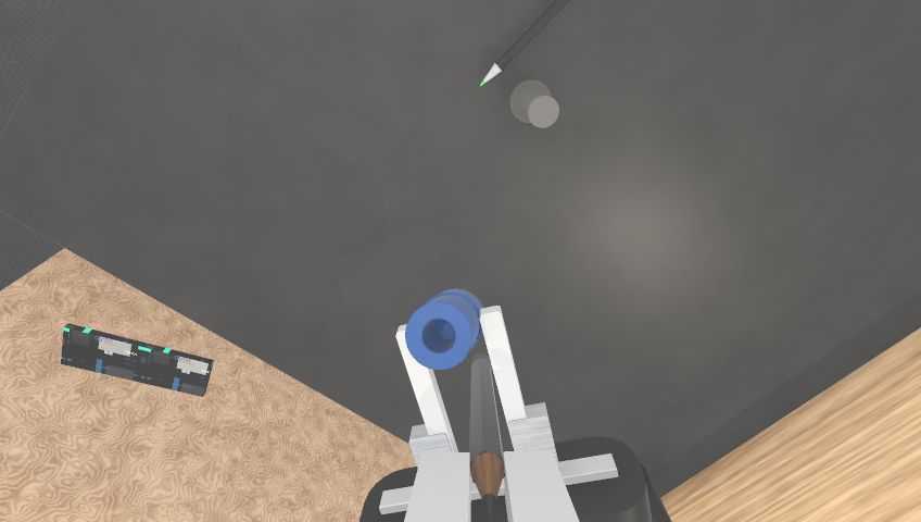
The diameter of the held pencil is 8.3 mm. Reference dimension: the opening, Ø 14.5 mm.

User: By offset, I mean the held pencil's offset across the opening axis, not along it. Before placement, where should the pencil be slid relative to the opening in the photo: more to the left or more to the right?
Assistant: It should be slid more to the left.

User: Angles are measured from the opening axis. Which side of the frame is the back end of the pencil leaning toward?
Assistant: Right

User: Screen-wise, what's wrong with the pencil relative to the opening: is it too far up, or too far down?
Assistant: It's too far down on the screen.
